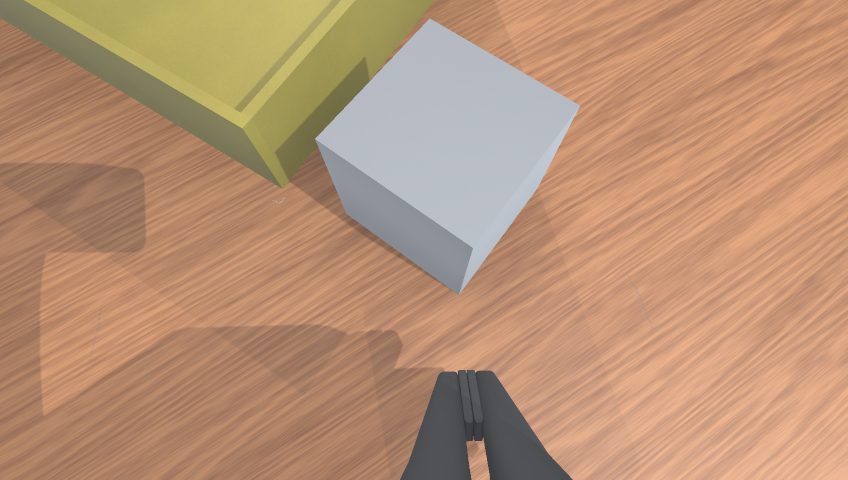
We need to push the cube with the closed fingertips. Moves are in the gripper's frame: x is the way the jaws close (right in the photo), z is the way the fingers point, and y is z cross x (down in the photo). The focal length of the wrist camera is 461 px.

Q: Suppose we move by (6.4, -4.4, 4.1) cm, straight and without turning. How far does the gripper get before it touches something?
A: All the way

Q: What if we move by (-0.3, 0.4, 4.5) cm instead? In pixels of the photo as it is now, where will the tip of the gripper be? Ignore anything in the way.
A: (444, 299)

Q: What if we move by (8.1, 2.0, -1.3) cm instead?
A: (812, 473)

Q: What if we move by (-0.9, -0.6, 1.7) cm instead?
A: (426, 322)

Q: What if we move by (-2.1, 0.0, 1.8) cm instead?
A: (384, 338)

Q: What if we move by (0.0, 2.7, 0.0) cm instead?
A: (464, 458)

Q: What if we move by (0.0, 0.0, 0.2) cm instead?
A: (465, 374)

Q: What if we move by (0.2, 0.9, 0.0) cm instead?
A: (472, 408)
